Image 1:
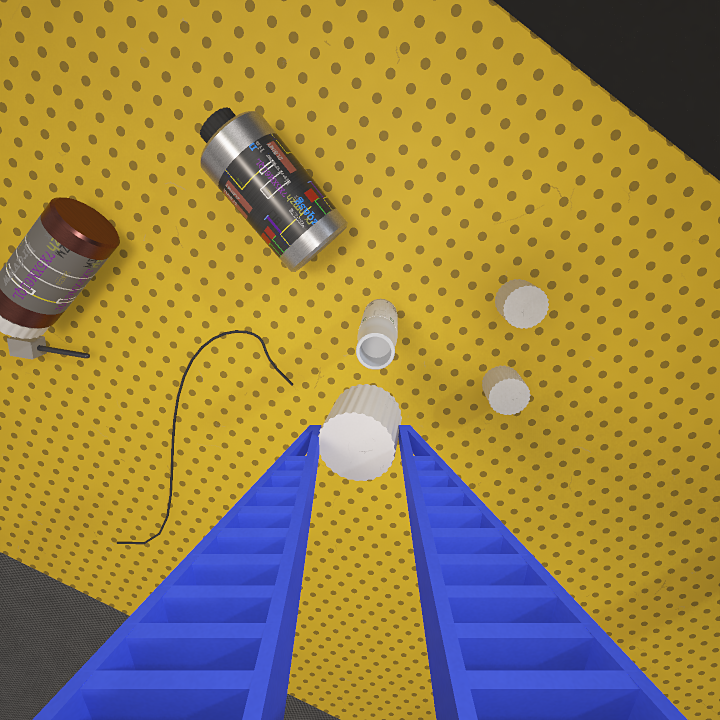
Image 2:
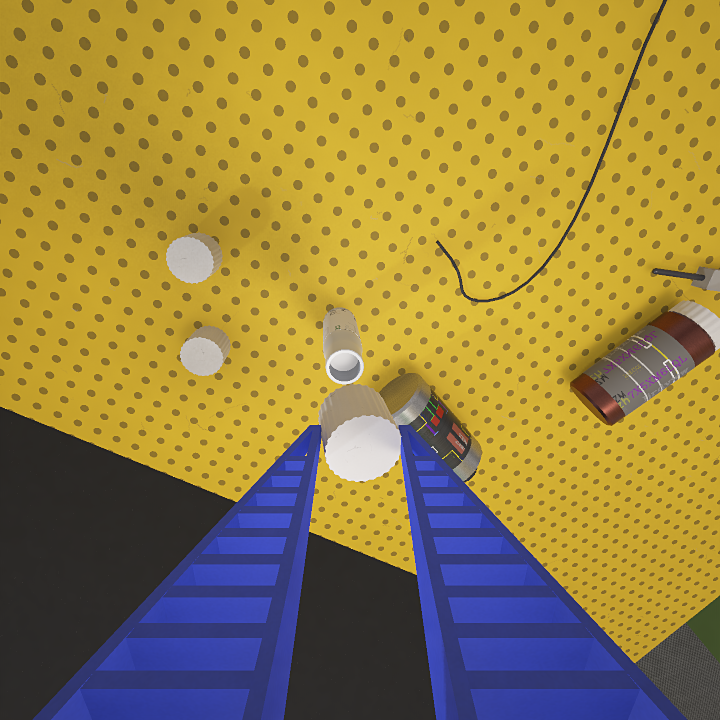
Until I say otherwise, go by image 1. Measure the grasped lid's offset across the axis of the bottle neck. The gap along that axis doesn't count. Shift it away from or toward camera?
Toward

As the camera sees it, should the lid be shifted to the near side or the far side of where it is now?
the near side

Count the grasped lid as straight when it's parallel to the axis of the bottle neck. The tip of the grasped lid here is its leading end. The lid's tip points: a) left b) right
b

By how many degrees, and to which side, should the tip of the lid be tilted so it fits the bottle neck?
6° to the left
